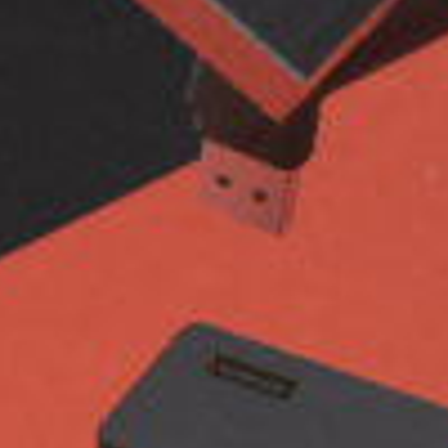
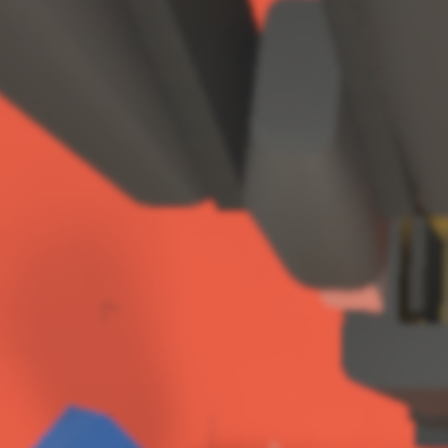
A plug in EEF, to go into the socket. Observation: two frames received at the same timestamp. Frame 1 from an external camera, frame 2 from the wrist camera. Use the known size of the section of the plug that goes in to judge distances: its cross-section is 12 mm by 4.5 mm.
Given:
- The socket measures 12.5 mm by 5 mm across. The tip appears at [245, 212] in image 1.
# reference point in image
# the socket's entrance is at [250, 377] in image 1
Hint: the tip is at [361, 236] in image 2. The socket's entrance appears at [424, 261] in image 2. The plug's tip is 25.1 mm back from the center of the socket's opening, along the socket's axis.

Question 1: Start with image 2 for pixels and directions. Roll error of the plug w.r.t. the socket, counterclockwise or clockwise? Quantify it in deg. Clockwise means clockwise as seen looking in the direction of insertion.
clockwise, 2 degrees

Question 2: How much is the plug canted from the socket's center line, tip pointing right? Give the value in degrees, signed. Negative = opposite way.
-8

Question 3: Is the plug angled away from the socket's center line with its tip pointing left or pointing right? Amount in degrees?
left, 8 degrees

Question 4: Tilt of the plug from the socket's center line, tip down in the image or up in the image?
down

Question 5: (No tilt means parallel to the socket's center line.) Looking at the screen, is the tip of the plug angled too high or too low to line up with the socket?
Too low

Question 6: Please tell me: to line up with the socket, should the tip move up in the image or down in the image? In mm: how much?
up, 3.2 mm
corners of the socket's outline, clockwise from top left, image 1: [215, 352], [300, 382], [285, 402], [199, 371]
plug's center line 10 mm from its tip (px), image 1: [252, 152]
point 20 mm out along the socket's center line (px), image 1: [264, 253]
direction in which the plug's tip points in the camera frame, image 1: [-0.15, 0.64, 0.76]
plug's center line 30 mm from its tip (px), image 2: [305, 88]
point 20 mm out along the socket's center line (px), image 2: [378, 213]
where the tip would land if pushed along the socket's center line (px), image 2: [423, 292]
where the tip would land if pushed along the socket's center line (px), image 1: [228, 369]

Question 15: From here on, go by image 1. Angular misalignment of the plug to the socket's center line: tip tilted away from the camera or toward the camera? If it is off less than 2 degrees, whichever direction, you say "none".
away

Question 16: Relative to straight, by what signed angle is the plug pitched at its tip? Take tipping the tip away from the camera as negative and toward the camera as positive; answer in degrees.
-8°
